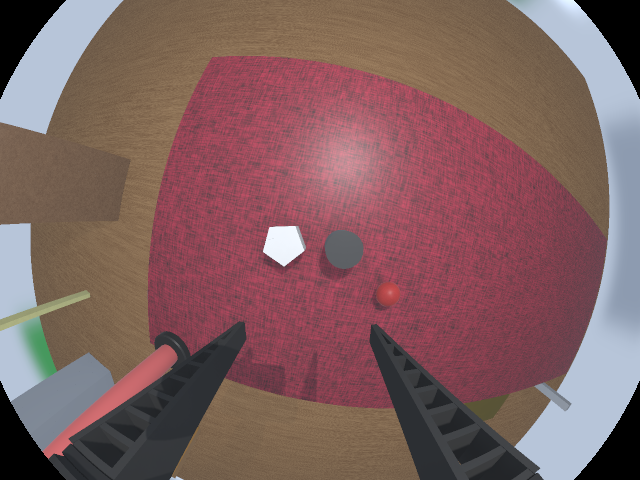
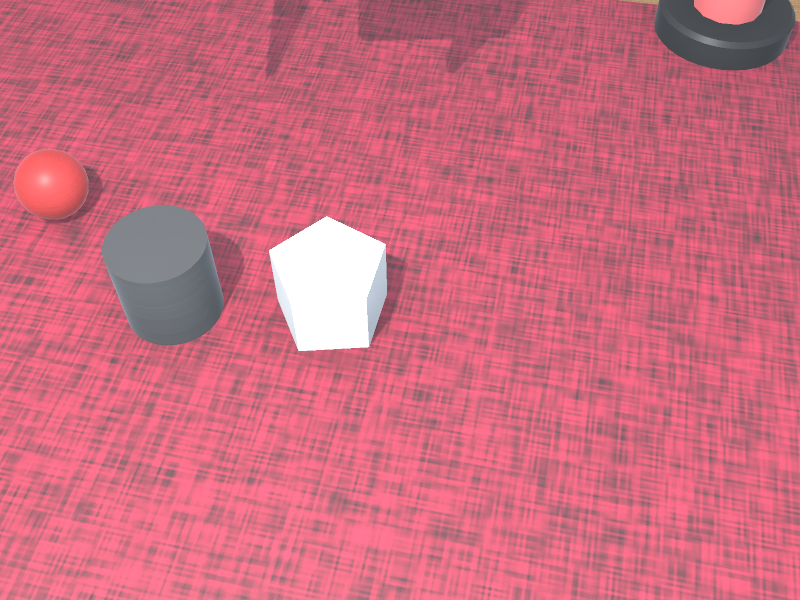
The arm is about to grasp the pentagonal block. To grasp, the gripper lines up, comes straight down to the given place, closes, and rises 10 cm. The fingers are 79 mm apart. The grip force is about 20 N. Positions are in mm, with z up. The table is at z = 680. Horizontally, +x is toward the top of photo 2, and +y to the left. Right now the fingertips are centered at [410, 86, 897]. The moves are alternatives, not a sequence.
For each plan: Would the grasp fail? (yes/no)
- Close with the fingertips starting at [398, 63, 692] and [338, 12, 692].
no
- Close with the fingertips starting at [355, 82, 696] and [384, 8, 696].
no
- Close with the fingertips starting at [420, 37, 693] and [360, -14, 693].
yes
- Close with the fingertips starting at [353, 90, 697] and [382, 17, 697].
yes
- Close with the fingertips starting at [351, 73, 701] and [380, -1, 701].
no
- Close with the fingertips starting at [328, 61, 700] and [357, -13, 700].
yes
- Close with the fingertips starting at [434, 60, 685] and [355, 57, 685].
yes
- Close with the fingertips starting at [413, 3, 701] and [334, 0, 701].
yes
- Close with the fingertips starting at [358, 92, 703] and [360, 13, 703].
no
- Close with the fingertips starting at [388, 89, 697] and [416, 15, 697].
yes
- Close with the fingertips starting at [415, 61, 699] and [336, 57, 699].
no
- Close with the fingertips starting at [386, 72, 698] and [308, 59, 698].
yes
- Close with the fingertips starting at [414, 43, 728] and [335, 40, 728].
yes
